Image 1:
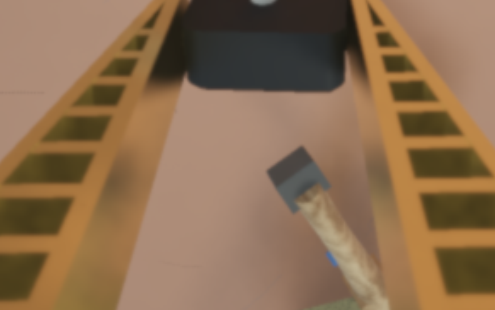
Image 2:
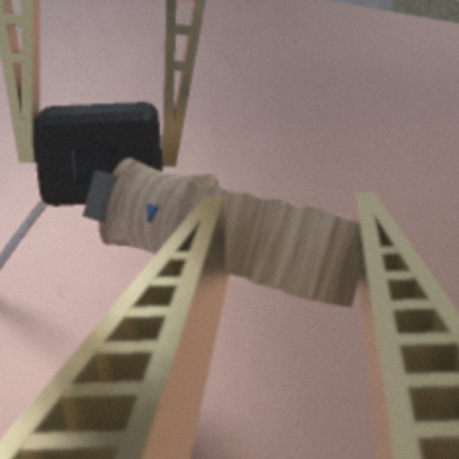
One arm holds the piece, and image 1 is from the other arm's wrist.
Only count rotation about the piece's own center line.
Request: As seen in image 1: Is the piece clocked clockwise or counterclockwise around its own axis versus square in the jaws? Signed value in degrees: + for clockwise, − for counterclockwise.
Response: -22
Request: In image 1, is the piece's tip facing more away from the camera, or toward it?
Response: toward
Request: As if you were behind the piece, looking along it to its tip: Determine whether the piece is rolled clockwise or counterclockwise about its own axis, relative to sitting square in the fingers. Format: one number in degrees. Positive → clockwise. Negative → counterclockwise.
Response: 22
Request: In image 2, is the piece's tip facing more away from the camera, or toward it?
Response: away
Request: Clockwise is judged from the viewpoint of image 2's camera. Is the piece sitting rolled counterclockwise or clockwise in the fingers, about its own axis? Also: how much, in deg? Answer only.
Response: 22° clockwise
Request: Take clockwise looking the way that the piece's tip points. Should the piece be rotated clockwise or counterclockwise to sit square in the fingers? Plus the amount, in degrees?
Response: 22° counterclockwise
